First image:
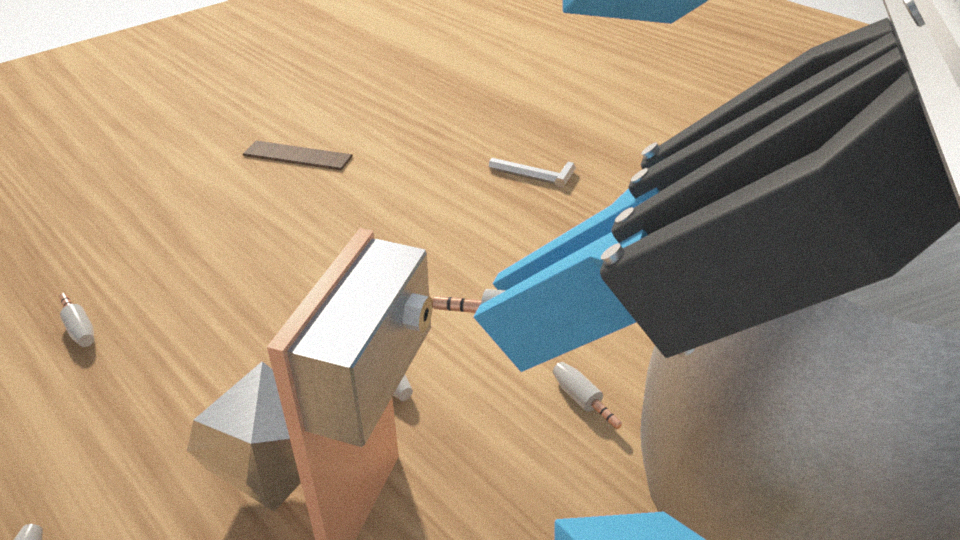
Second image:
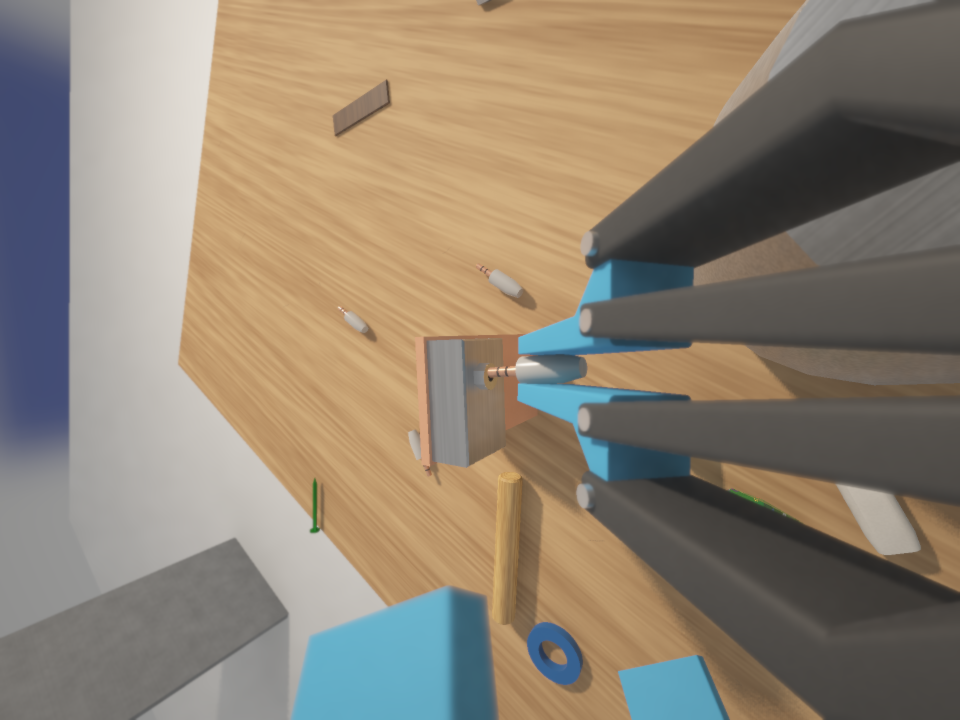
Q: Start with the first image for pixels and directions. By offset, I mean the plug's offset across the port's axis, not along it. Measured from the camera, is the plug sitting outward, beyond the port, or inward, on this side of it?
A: Inward
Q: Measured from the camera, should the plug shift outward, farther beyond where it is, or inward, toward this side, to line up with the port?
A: Outward
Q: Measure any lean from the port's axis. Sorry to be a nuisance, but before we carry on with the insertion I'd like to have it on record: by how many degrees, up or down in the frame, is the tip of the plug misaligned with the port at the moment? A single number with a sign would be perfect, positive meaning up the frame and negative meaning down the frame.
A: -7°
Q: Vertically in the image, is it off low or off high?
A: High
